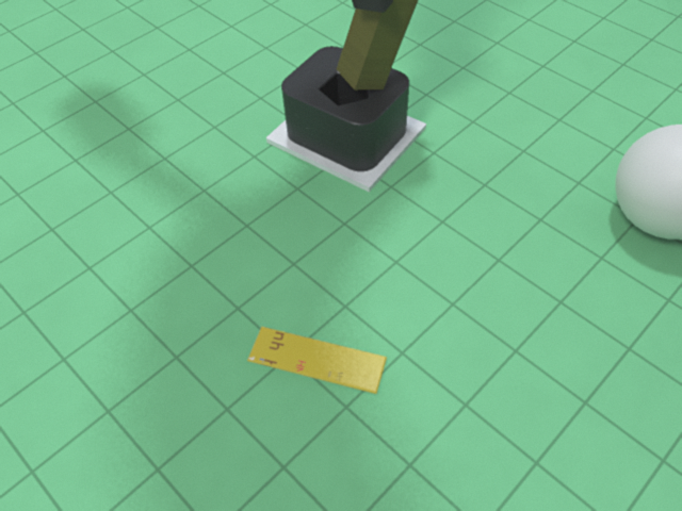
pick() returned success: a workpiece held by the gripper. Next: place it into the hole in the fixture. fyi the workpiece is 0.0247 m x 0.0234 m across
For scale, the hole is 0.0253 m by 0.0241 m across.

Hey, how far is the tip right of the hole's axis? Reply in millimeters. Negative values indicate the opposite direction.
7.8
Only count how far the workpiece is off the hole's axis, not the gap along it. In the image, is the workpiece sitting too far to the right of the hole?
Yes
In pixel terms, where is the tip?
[361, 74]
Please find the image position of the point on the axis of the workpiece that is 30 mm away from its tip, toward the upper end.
[380, 22]
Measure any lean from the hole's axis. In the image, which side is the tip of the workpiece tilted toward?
Left
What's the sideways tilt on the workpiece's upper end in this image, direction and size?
Right, 16°
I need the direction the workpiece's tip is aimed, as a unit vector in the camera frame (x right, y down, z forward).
[-0.27, 0.57, 0.78]
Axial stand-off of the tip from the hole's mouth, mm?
4.3 mm
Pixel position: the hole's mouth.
[346, 87]
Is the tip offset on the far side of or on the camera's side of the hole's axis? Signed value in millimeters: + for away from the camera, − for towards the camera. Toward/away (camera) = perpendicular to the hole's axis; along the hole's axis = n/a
4.4
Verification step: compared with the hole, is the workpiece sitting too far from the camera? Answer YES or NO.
YES
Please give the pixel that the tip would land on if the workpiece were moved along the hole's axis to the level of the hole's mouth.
[361, 82]
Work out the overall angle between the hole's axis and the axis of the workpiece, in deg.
16°
